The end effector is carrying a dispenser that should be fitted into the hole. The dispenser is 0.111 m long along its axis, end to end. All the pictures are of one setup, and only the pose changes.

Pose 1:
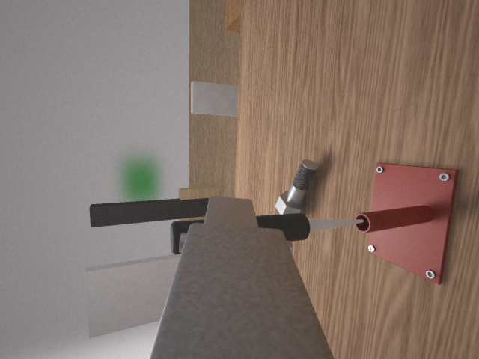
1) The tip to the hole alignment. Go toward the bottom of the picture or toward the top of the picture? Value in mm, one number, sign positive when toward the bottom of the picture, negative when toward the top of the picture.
1
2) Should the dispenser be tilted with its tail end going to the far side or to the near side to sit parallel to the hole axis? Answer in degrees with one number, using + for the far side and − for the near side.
-2
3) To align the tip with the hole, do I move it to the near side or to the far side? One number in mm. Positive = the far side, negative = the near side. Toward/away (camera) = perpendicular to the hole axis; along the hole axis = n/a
6
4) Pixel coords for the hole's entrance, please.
(361, 223)
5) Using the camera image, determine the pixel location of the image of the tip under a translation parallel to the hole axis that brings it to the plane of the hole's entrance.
(369, 220)

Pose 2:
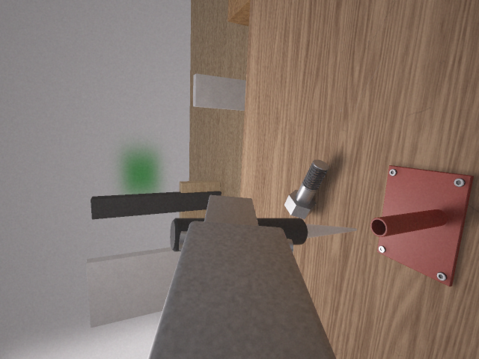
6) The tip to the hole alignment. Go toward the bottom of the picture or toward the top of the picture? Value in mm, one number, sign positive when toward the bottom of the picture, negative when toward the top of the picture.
1
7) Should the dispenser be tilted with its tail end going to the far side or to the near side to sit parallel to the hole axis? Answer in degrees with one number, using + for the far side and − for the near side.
2
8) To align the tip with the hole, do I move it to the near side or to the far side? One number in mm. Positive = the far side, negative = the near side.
-1
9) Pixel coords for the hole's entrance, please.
(378, 227)
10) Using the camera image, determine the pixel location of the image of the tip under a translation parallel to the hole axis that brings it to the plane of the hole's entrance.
(376, 226)

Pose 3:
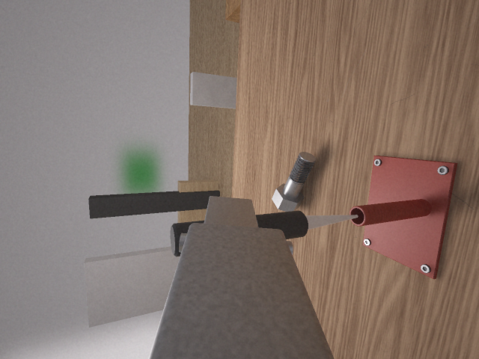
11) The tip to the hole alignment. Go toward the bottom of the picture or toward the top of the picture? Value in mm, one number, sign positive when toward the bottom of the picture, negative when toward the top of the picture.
0
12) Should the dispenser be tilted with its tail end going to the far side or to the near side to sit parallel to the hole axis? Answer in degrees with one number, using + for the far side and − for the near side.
0
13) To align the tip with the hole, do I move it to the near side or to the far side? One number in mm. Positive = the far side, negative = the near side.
0
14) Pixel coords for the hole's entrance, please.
(357, 216)
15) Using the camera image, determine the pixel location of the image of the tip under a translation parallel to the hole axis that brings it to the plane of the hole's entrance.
(357, 216)

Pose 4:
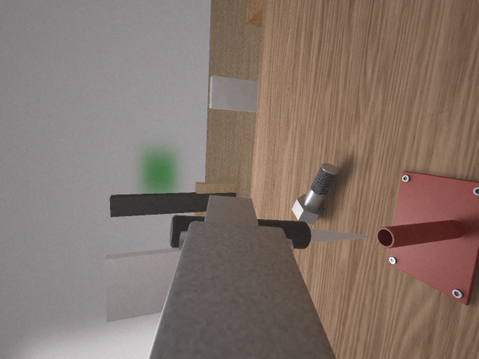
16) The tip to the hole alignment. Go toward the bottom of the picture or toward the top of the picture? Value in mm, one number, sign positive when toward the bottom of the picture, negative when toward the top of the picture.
2
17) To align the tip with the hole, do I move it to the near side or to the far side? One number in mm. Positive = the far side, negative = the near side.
-2
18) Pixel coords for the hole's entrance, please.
(384, 237)
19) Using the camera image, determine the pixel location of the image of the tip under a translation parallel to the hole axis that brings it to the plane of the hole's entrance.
(381, 234)

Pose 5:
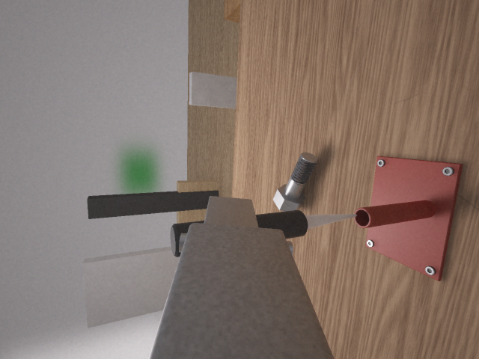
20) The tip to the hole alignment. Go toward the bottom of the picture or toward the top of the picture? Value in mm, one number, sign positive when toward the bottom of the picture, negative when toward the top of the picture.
2
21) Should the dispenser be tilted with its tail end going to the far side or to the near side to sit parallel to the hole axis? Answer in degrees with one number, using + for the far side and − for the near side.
0
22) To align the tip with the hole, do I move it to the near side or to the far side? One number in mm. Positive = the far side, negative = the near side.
-3
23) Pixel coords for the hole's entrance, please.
(361, 218)
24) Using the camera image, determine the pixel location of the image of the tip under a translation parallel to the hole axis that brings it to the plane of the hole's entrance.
(356, 215)
